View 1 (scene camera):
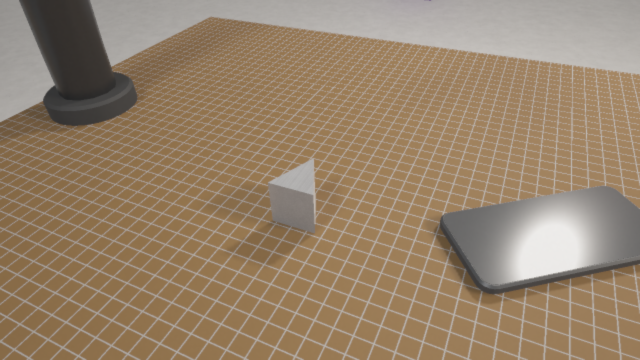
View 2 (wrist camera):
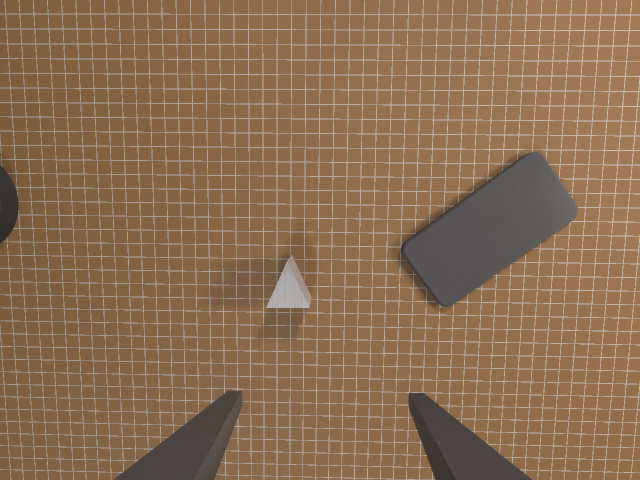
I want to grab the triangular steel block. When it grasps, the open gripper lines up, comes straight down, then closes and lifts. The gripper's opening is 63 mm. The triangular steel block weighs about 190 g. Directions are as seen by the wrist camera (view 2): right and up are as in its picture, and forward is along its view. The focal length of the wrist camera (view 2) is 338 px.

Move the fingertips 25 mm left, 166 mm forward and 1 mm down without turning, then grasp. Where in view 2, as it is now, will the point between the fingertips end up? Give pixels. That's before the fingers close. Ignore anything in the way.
[293, 309]

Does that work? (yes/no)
no
